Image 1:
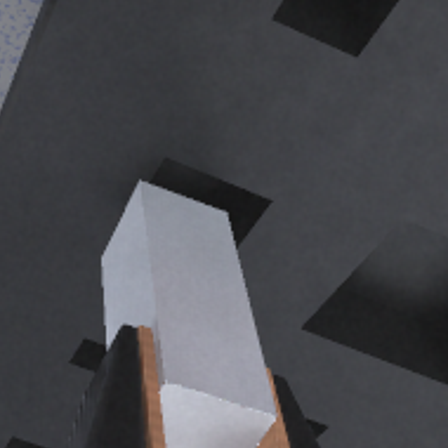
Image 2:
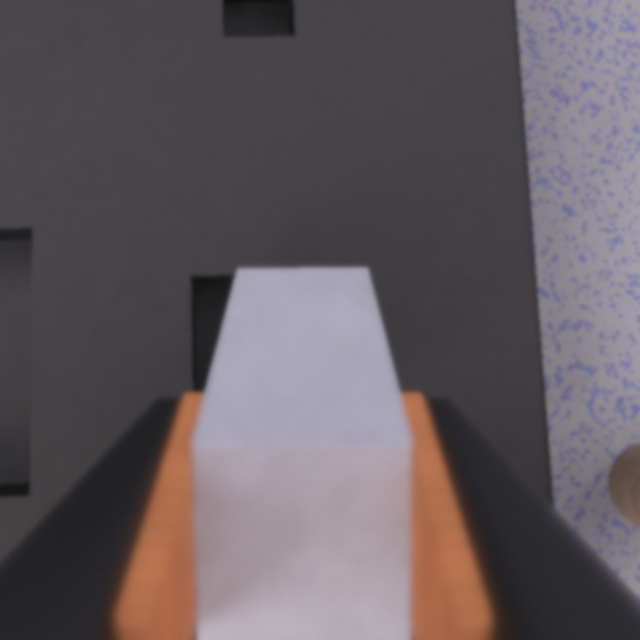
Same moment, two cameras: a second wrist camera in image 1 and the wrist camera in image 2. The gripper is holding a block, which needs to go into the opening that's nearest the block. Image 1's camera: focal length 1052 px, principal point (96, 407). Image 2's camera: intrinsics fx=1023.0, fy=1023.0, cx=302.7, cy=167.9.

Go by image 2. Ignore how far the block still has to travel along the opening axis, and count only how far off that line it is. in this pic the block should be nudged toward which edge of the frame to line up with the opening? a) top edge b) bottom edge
b
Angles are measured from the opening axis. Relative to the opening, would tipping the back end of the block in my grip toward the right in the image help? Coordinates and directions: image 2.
Yes
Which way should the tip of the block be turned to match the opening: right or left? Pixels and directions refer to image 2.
Left
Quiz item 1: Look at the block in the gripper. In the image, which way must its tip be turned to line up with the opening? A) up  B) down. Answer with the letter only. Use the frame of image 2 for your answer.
B
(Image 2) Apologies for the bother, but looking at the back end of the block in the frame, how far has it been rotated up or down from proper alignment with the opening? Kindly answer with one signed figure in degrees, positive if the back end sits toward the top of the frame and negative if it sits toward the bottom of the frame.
-19°
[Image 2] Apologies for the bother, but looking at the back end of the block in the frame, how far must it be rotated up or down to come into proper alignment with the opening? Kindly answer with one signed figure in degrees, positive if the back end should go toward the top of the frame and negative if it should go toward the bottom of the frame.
+19°
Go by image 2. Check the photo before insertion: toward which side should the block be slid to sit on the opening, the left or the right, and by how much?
The left, 4.1 mm
